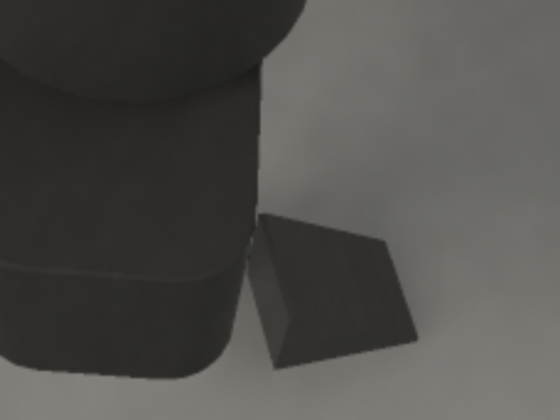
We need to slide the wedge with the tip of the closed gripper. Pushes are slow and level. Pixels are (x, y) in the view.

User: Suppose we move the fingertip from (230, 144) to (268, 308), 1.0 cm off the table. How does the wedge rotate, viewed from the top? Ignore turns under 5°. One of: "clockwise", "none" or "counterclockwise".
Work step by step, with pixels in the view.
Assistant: In the view, it goes mostly down.
The center of mass is at (316, 291). Projected to the push's height, it's at (315, 295).
The push's line passes left of the center of mass.
Pushing down, left of the center of mass, turns it counterclockwise.
Answer: counterclockwise
